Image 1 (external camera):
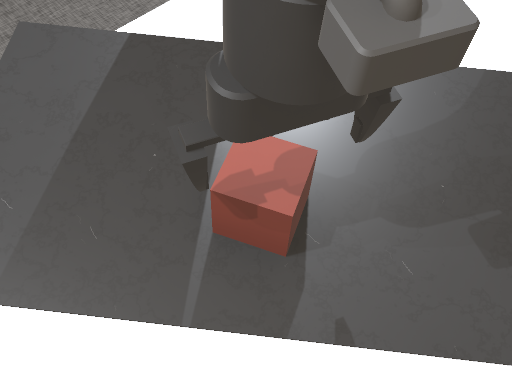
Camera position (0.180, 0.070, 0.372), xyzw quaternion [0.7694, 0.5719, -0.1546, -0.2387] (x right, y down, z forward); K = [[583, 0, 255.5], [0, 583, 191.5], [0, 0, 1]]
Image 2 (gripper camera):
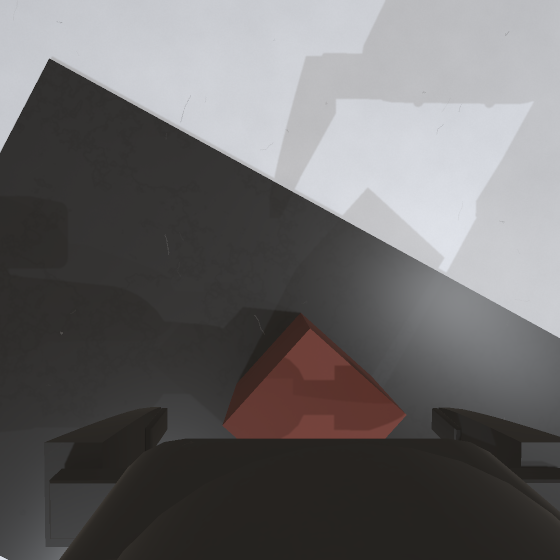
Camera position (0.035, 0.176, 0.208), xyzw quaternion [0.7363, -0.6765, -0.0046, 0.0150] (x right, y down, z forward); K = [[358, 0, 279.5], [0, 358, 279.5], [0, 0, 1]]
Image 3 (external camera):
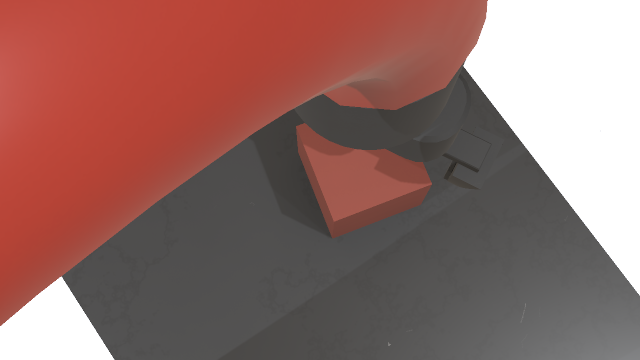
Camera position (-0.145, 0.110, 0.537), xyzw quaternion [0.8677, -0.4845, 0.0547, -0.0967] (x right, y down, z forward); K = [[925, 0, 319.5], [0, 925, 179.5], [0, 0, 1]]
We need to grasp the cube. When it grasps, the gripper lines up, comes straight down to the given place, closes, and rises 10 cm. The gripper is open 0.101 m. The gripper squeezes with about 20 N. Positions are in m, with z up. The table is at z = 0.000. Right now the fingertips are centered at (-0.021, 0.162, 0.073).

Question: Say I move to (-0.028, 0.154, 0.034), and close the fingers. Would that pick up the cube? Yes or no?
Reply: Yes

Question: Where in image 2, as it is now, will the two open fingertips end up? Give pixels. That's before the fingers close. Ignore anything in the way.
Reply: (205, 402) and (410, 402)

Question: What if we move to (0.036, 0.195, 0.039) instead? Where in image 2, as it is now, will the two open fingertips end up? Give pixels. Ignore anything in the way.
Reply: (128, 264) and (342, 265)

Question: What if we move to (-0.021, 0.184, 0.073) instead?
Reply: (110, 413) and (374, 414)

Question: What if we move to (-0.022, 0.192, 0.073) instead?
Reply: (86, 415) and (351, 415)

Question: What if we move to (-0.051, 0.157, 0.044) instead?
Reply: (192, 458) and (408, 457)
